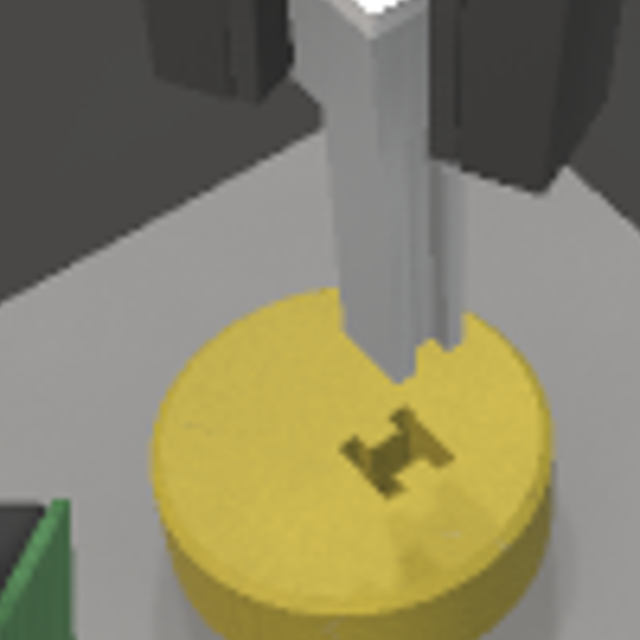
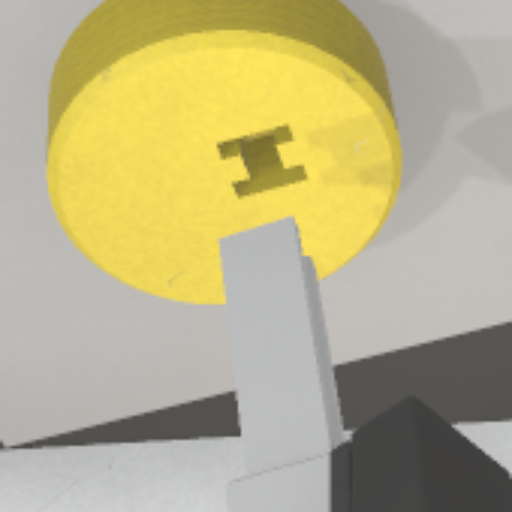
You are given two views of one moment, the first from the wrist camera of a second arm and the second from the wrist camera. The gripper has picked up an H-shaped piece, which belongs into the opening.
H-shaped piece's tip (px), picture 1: (404, 335)
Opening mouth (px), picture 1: (396, 452)
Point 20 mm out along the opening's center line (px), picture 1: (385, 316)
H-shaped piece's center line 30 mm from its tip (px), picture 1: (391, 94)
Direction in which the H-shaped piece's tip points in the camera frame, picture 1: [-0.01, 0.64, 0.77]
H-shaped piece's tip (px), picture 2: (267, 254)
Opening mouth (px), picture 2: (262, 162)
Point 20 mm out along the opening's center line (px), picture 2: (277, 296)
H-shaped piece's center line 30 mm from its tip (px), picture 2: (302, 492)
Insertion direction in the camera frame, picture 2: [-0.10, -0.77, 0.63]
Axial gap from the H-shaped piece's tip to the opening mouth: 16 mm
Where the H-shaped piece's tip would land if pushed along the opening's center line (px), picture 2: (256, 149)
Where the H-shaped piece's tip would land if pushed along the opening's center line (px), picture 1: (412, 441)
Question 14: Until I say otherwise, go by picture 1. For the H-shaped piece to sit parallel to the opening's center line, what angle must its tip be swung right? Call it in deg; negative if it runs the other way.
1
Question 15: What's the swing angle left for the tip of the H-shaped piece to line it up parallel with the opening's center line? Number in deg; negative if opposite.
-1
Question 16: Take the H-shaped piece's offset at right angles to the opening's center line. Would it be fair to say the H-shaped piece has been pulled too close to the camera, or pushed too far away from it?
pushed
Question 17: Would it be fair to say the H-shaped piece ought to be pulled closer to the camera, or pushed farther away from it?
pulled
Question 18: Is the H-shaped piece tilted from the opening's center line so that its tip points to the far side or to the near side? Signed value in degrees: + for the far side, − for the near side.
1
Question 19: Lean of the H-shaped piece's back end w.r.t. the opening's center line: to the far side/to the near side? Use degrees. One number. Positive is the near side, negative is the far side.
1
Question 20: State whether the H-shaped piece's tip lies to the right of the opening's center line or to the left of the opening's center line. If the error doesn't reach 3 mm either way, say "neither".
neither
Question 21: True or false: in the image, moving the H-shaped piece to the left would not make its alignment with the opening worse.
True
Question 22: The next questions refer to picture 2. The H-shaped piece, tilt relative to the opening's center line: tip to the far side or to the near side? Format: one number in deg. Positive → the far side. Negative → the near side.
0
